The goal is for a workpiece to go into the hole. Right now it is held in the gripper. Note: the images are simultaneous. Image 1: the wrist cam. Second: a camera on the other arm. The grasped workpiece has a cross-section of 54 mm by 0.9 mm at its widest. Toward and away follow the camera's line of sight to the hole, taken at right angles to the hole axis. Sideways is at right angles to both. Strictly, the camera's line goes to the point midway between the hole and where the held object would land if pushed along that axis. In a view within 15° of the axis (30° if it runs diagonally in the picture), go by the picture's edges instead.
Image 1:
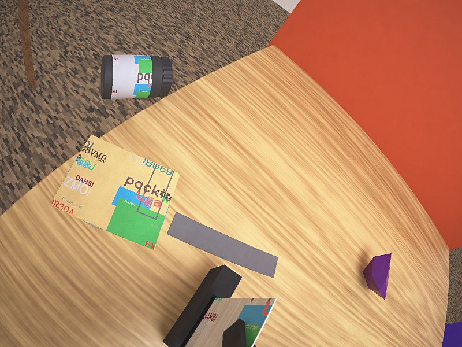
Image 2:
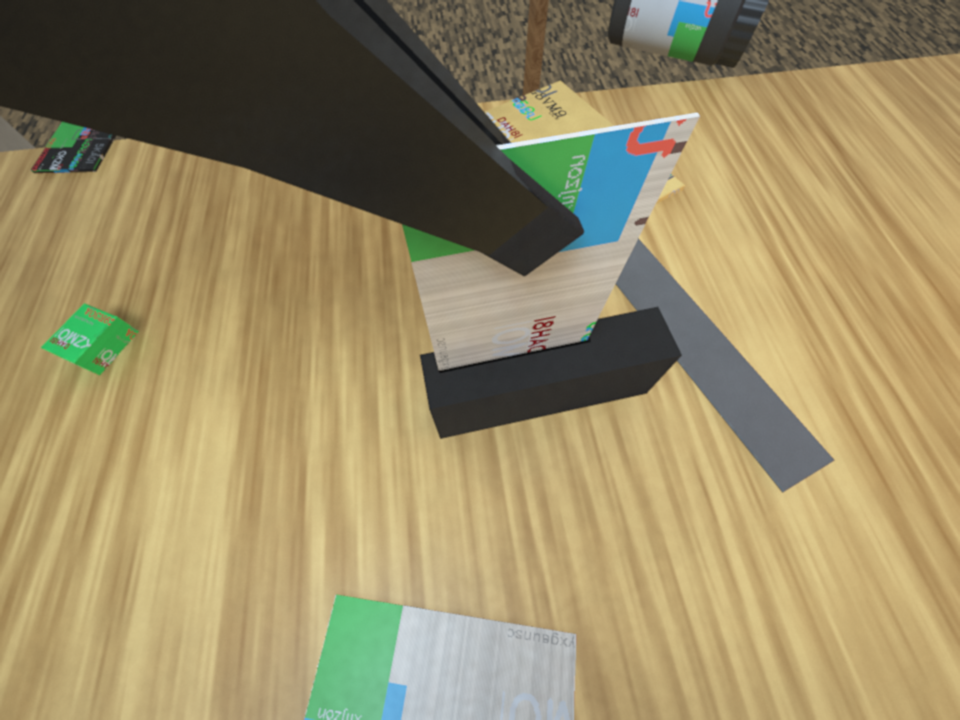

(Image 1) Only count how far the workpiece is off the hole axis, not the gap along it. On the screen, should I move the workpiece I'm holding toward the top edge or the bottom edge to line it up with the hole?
top
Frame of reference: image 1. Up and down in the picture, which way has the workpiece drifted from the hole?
Down
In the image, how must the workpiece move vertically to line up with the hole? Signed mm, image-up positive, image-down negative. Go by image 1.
+1.5 mm
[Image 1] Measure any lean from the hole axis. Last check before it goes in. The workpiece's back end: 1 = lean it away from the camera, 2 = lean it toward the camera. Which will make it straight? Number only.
2
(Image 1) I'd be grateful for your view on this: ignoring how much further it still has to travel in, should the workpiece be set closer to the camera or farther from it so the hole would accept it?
closer
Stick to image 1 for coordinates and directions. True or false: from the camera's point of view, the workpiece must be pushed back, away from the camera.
False
